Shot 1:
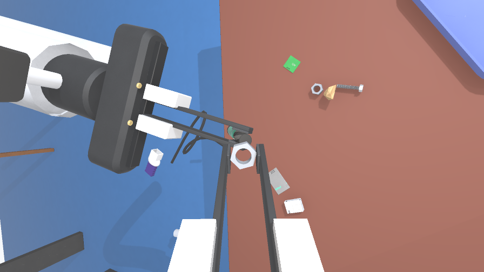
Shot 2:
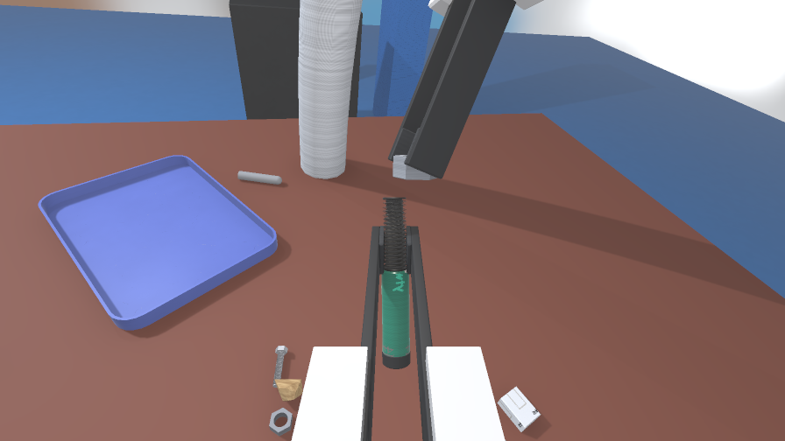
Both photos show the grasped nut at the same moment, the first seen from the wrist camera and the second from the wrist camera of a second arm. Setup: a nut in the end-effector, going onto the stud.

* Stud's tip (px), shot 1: (245, 140)
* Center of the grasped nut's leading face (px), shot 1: (243, 153)
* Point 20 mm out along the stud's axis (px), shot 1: (251, 145)
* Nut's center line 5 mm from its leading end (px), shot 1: (243, 155)
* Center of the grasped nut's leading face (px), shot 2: (415, 177)
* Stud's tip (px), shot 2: (394, 197)
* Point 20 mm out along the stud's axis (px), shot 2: (393, 147)
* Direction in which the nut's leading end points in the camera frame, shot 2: [-0.02, 0.97, 0.23]
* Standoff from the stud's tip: 7.9 mm
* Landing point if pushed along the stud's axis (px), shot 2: (416, 197)
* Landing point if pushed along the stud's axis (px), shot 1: (241, 151)
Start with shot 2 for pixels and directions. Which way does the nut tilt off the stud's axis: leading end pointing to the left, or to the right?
Left
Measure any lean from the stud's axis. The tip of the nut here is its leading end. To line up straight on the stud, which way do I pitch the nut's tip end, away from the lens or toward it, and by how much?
Toward the lens, 10°
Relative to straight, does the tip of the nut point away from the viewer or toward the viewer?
away
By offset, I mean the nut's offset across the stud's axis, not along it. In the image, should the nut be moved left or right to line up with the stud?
Left
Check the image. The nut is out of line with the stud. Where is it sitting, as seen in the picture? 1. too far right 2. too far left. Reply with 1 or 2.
1
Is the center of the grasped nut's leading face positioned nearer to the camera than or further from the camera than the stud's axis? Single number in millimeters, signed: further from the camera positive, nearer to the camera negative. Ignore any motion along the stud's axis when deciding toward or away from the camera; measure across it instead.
-0.4
